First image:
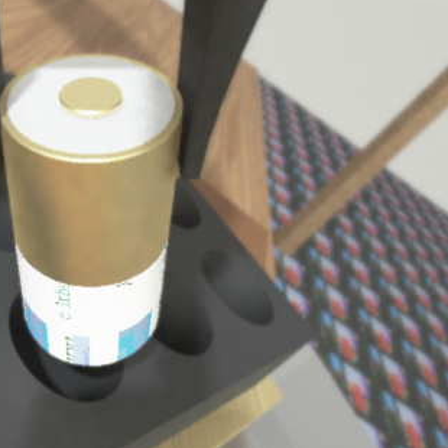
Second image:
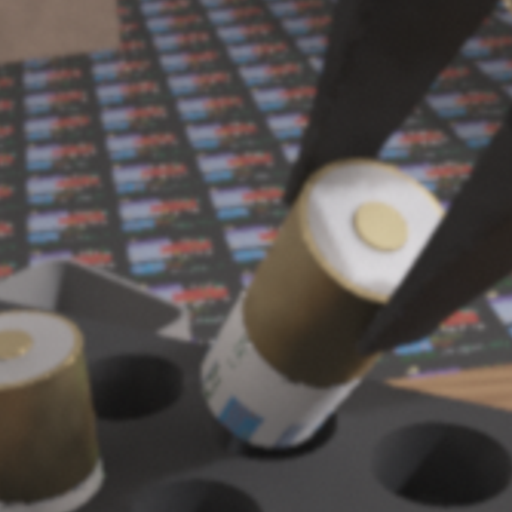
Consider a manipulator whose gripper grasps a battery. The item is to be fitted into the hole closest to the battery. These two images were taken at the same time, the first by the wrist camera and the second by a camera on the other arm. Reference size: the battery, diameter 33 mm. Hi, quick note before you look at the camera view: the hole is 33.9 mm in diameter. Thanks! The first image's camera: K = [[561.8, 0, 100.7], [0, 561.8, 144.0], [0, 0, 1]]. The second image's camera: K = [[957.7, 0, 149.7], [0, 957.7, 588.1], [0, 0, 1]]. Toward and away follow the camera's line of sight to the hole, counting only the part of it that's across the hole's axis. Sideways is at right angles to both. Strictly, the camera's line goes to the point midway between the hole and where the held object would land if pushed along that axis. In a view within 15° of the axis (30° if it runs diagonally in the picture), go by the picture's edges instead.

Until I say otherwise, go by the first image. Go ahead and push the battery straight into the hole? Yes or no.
No. Swing the battery's top 23 degrees right and 25 degrees to the far side, pivoting on its leading end. Move the battery 1.3 mm right and 2.0 mm to the near side. Then push it straight in.

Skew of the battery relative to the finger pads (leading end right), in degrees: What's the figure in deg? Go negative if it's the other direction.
0
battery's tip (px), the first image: (91, 303)
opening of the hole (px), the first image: (68, 337)
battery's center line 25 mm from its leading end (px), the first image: (91, 235)
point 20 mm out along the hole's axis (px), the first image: (112, 288)
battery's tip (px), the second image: (264, 387)
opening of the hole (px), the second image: (272, 421)
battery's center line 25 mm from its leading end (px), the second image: (304, 332)
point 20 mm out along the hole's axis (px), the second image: (272, 353)
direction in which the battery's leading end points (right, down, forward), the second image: [-0.26, 0.31, 0.92]
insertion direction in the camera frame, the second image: [0.09, 0.71, 0.70]
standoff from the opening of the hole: 11.2 mm
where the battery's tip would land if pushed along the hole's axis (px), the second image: (264, 424)
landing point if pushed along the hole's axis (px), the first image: (68, 329)
